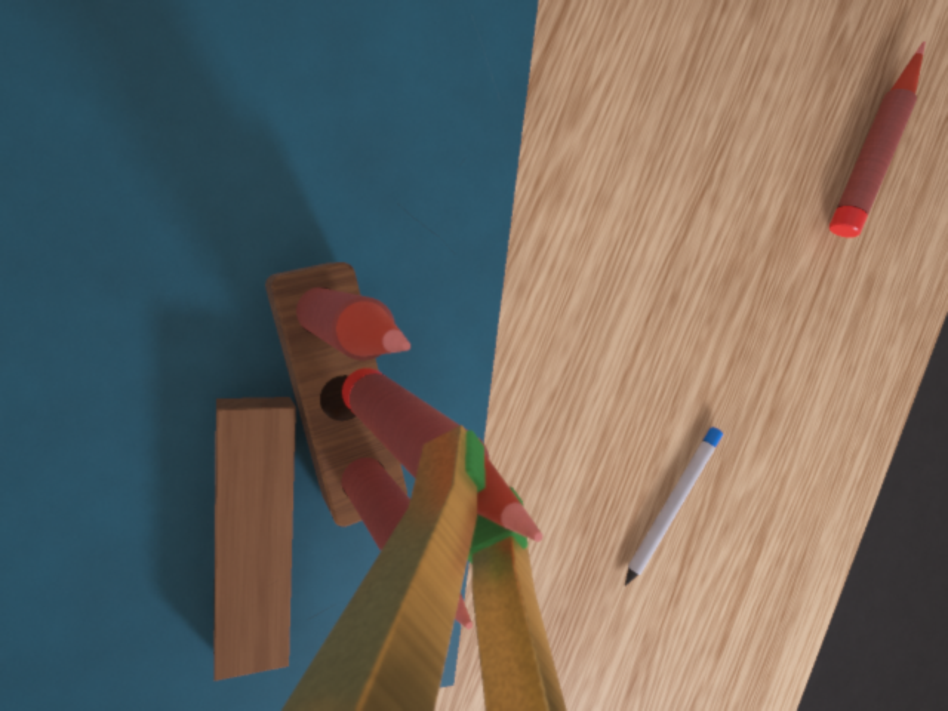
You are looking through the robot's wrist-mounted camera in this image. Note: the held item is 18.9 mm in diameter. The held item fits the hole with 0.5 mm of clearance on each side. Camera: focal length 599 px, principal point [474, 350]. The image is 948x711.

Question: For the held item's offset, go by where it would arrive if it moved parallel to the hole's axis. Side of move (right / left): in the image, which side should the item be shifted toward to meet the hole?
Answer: Left
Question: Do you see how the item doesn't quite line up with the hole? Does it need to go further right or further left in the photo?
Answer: It needs to go further left.
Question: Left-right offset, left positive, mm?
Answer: -6.3 mm
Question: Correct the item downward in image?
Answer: Yes
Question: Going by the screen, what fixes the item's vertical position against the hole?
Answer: Bring it lower
